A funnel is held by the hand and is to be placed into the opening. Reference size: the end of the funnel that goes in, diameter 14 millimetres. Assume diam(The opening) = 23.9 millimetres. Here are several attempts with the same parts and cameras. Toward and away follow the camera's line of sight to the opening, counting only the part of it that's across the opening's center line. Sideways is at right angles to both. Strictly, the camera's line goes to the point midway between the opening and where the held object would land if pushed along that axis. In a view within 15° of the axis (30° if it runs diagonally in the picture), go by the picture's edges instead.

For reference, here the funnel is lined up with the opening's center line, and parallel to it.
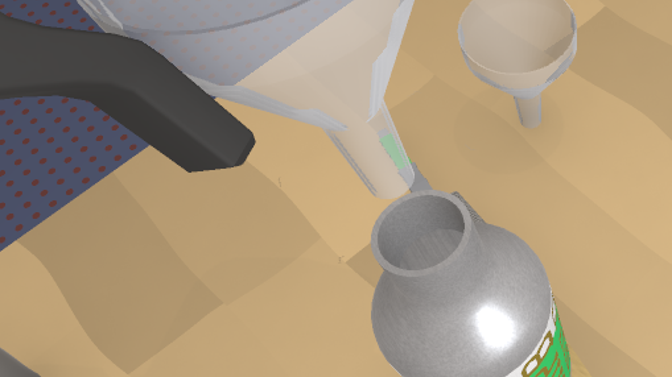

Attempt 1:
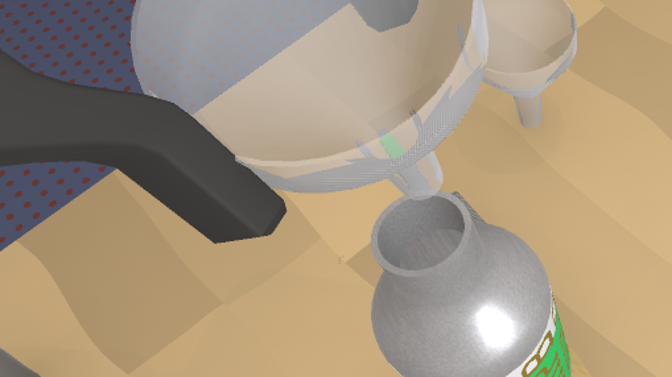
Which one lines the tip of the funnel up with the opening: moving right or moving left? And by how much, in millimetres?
left, 6.2 mm

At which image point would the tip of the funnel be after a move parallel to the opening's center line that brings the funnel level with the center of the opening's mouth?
(442, 222)

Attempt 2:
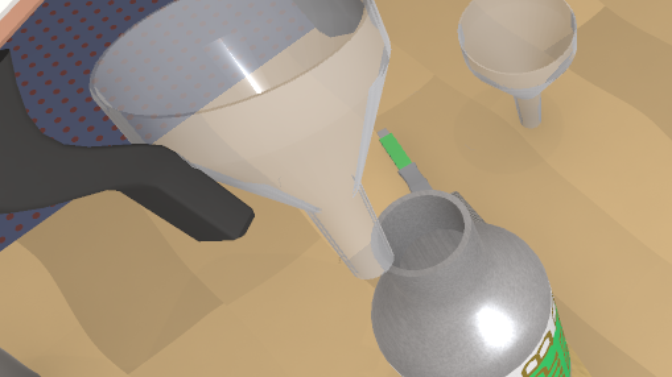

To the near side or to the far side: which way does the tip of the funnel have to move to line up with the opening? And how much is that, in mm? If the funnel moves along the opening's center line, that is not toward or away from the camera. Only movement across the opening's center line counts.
far side, 2.9 mm

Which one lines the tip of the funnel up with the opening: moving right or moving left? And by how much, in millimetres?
right, 14.7 mm

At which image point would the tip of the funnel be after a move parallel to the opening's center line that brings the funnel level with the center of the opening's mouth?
(377, 268)

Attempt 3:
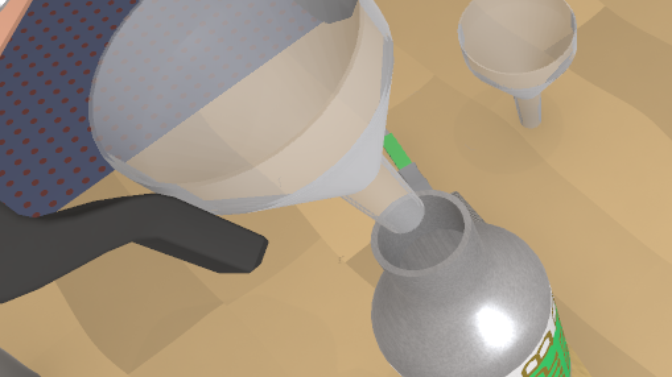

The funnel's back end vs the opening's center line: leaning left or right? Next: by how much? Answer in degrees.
left, 10°

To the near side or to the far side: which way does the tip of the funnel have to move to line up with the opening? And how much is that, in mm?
near side, 1.4 mm

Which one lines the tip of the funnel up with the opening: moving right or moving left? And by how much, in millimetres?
right, 1.4 mm

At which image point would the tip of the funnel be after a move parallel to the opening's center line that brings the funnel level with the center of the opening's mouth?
(414, 230)
